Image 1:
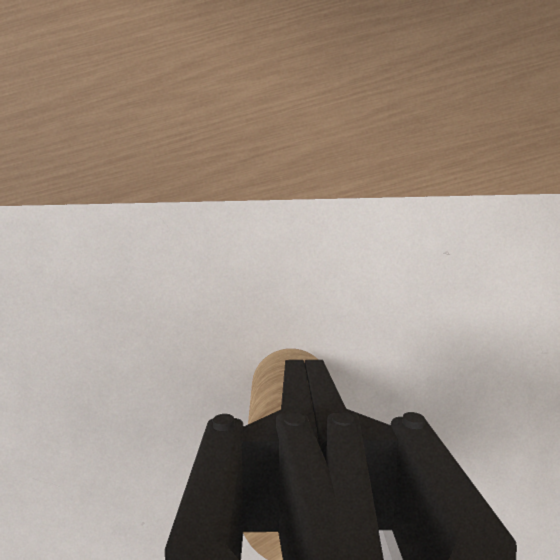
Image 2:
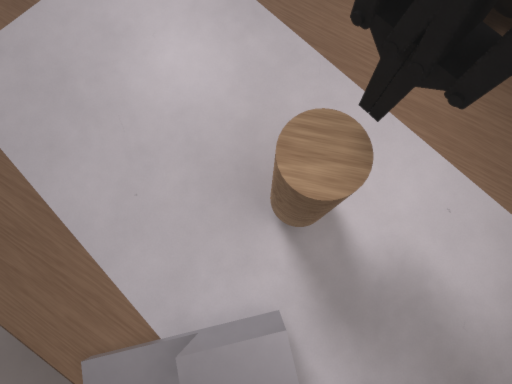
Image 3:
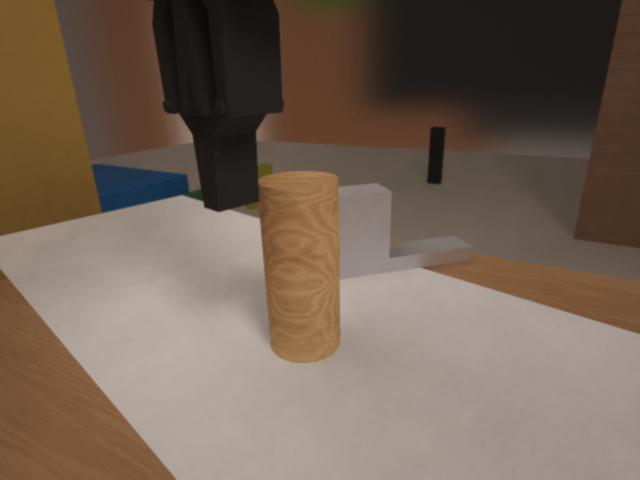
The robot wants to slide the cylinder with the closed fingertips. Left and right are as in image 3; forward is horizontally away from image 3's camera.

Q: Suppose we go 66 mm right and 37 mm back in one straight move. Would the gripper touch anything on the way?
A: No
